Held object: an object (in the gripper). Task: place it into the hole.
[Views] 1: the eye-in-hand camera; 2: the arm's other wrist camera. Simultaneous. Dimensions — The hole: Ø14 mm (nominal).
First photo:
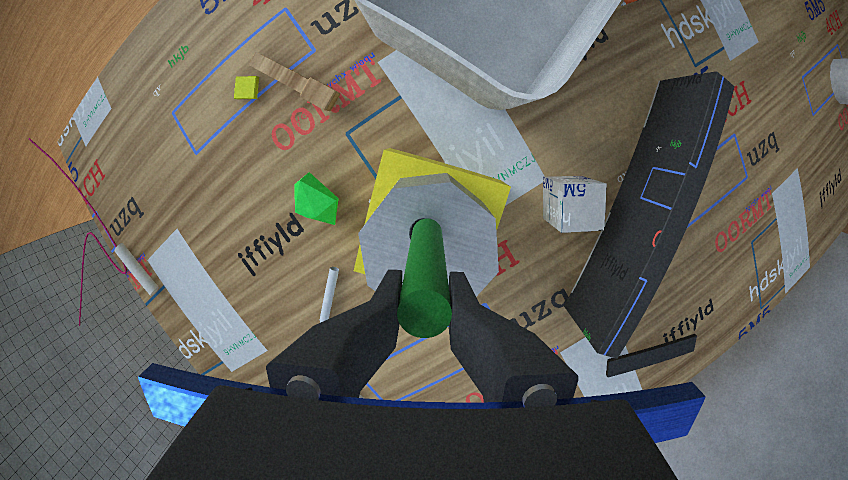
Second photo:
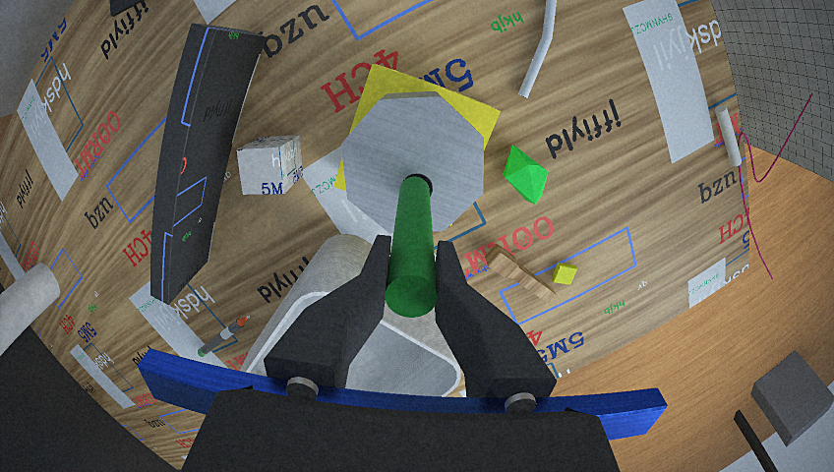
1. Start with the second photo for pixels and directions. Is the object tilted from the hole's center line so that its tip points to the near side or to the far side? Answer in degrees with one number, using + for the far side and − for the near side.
-0.6
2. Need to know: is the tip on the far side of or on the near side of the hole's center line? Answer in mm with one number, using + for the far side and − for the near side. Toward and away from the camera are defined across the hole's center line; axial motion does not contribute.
+1
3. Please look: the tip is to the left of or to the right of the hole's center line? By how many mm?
left, 1 mm
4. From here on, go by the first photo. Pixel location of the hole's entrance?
(425, 233)
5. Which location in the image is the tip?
(427, 232)
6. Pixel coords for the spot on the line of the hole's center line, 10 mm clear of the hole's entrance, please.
(424, 239)
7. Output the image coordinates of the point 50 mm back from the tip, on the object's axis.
(425, 270)
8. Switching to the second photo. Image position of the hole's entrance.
(416, 188)
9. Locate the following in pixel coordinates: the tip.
(414, 190)
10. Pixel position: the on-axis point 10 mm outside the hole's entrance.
(416, 195)
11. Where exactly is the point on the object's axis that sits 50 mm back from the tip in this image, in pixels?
(412, 240)
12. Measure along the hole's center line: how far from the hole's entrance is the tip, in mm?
1 mm
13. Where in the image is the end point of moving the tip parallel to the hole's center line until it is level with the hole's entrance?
(414, 189)
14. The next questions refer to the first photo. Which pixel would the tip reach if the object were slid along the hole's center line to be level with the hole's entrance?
(427, 232)
